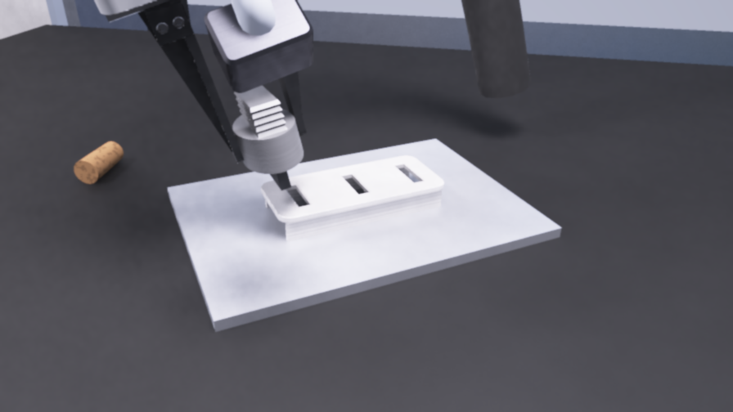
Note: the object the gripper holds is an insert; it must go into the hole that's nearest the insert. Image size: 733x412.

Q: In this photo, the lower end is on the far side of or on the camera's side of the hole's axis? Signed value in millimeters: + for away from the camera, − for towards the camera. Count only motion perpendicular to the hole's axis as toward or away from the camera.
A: -9.3

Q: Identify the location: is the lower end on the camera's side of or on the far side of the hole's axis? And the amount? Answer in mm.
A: 9.3 mm to the camera's side

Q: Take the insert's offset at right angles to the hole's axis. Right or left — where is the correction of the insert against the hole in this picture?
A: Right

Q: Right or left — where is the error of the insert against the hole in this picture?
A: Left

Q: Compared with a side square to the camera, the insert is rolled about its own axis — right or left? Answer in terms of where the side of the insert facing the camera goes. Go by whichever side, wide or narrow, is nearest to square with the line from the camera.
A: right

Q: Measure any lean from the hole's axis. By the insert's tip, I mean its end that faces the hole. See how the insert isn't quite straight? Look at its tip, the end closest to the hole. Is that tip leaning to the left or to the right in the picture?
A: Right

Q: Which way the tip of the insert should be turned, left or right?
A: It should be turned to the left.
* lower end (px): (280, 180)
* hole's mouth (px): (297, 194)
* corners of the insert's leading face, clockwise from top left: (270, 175), (279, 171), (291, 187), (281, 190)
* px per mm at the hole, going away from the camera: 0.7
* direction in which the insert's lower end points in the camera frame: [0.19, 0.86, 0.48]
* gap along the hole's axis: 15.3 mm
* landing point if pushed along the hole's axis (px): (281, 202)
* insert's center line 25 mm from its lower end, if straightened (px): (277, 143)
